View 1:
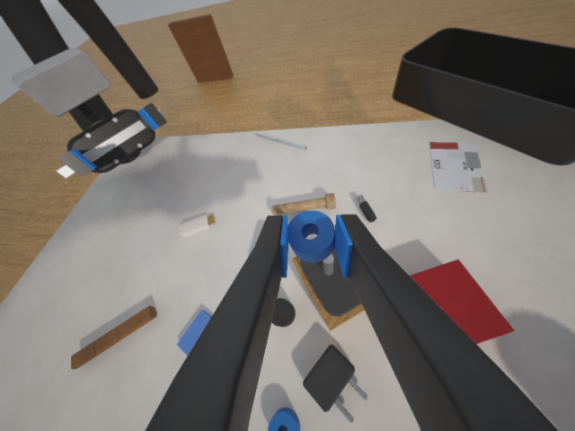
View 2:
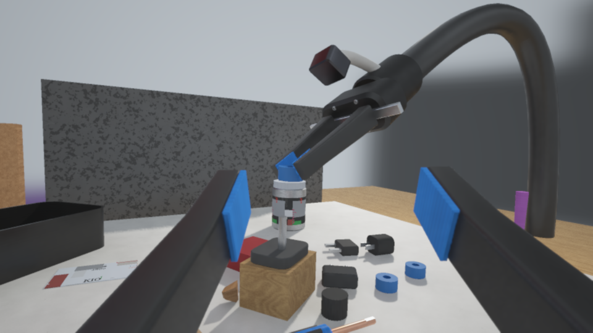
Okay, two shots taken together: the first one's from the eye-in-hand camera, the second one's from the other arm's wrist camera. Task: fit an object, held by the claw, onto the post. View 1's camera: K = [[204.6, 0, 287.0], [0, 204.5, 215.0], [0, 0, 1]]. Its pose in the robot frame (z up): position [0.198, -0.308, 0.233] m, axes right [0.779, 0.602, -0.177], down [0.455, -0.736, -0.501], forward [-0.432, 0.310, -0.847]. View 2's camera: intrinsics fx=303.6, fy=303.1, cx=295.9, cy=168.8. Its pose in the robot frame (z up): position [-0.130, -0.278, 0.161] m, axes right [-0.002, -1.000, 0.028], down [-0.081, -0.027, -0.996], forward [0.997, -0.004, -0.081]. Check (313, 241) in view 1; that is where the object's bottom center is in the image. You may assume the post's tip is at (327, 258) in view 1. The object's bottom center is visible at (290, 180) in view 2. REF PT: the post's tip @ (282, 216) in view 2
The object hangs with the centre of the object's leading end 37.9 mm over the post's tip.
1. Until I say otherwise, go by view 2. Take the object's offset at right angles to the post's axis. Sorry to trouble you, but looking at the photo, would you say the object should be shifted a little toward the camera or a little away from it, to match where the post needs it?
away
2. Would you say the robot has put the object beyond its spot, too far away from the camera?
No
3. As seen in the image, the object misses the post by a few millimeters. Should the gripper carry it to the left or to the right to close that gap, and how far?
To the left, 6.8 mm
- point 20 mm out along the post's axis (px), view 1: (327, 247)
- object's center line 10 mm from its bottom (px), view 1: (310, 233)
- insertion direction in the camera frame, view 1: [0.18, 0.50, 0.85]
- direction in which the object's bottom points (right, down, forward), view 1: [0.22, 0.50, 0.84]
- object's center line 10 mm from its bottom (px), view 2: (291, 169)
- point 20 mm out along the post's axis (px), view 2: (283, 196)
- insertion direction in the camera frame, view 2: [-0.03, 1.00, 0.08]
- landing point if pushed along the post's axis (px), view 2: (289, 217)
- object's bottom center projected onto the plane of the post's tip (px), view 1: (316, 262)
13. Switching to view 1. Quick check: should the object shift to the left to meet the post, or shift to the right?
It should shift to the right.
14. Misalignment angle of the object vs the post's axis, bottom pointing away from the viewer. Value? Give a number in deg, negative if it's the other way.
0
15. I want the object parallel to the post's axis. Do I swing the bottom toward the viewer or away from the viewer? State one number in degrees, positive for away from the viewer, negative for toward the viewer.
0
